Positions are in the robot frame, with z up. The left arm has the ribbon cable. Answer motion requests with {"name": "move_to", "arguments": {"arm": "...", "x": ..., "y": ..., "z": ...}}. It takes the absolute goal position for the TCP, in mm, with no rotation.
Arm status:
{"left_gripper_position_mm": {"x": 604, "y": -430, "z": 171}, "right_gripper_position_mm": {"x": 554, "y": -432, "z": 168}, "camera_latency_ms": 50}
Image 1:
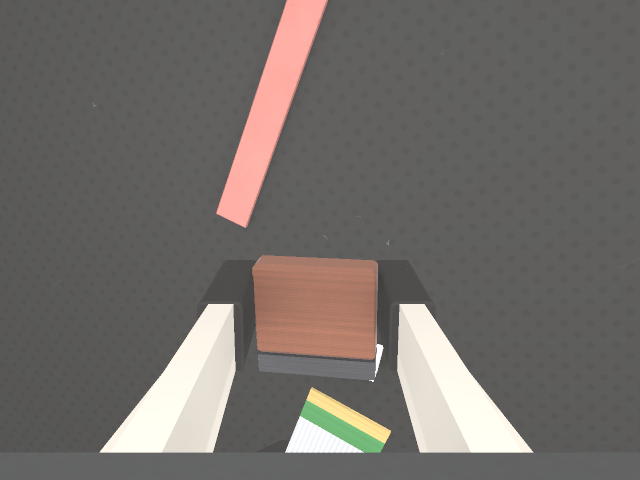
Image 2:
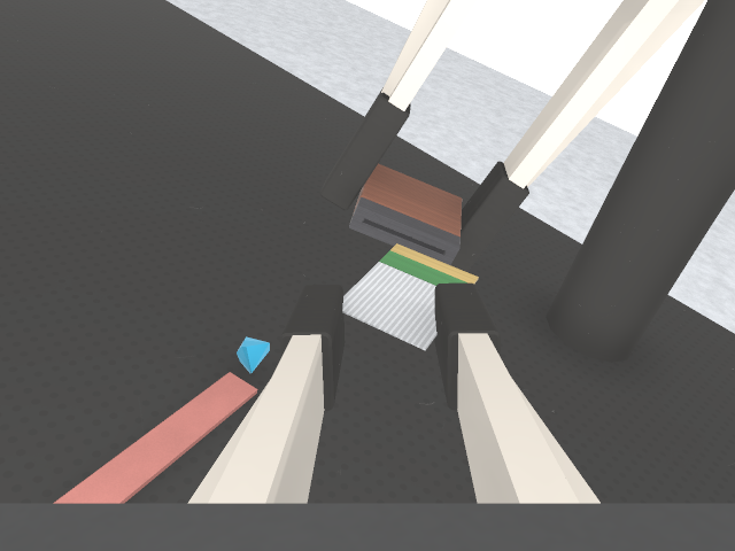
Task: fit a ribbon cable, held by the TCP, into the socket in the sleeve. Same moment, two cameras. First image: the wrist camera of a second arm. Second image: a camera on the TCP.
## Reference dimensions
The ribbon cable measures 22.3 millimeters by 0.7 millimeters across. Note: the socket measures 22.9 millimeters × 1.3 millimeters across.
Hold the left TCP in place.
{"name": "move_to", "arguments": {"arm": "left", "x": 604, "y": -430, "z": 171}}
